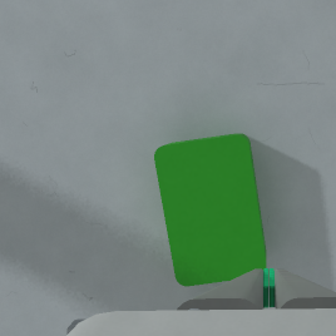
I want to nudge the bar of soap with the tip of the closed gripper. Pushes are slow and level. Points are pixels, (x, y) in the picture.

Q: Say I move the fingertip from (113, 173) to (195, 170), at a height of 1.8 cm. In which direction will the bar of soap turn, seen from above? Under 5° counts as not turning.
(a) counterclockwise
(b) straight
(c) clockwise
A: c
